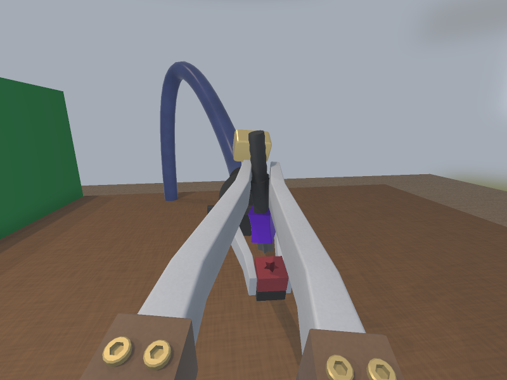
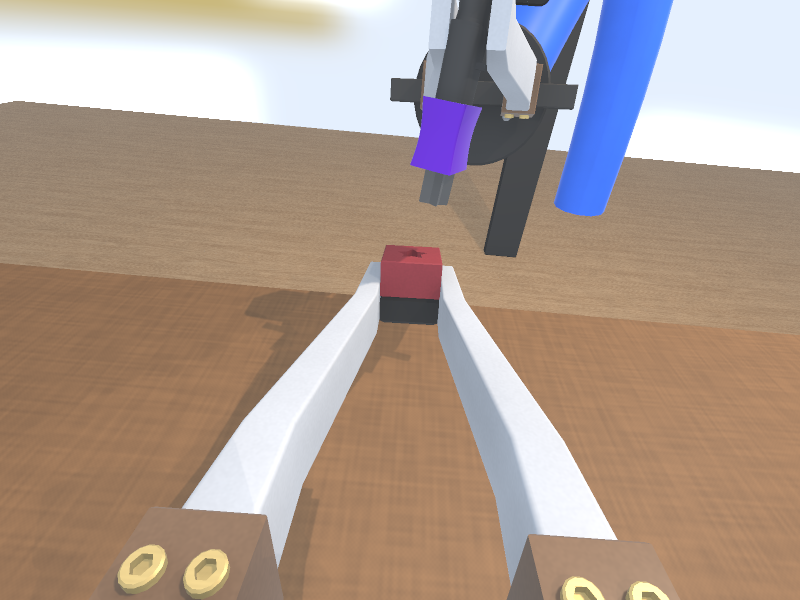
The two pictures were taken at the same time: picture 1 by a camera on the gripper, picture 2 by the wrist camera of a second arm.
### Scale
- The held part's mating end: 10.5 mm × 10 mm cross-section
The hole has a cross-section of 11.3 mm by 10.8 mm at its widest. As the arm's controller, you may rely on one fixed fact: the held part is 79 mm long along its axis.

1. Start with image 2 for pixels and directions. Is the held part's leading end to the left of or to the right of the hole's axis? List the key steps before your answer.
Leading end at [431, 202], hole at [412, 253]
Gap along the axis ≈ 18.4 mm
Pushed straight in, it lands at [428, 252]
Its miss has a component of 15.7 px right
Scale that way ≈ 2.72 px/mm
Offset = 15.7 / 2.72 = 5.8 mm
=> Right
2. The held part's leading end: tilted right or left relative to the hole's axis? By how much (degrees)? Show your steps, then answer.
Leading end at [431, 202]
50 mm back along its center line: [469, 32]
If it were straight, that would be at [444, 33]
The difference has a component of 24.5 px right
At about 3.4 px/mm, that's 24.5 / 3.4 = 7.2 mm
Its tail end leans asin(7.2 / 50) = 8° that way, so its leading end points left
=> 8° left
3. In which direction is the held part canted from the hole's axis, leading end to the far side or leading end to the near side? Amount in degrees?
5° to the far side
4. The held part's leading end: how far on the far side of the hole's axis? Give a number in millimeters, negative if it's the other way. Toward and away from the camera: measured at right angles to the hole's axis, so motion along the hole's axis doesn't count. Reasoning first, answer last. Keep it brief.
Image 2: leading end at [431, 202], hole at [412, 253]
Image 1: leading end at [265, 248], hole at [271, 266]
Let g be the gap along the axis, d the offset away from image 2's camera, and s the offset to the right in image 2
s ≈ 5.8 mm
In image 2 it looks 18.3 mm out along the axis: 0.96 g + 0.28 d - 0.01 s = 18.3
In image 1 it looks 10.7 mm out along the axis: 0.72 g - 0.67 d - 0.17 s = 10.7
Solving: g = 18.4 mm, d = 2.4 mm
=> 2.4
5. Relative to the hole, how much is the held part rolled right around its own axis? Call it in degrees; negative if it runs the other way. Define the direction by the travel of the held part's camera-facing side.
-21
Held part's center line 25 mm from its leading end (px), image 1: [263, 216]
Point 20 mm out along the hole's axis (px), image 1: [273, 244]
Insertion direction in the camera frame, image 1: [-0.07, 0.89, 0.45]
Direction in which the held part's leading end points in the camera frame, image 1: [0.09, 0.92, 0.38]
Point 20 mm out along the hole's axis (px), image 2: [415, 197]
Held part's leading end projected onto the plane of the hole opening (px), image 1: [263, 269]
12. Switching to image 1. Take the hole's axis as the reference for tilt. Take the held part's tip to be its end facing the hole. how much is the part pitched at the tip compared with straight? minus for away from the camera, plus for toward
+3°
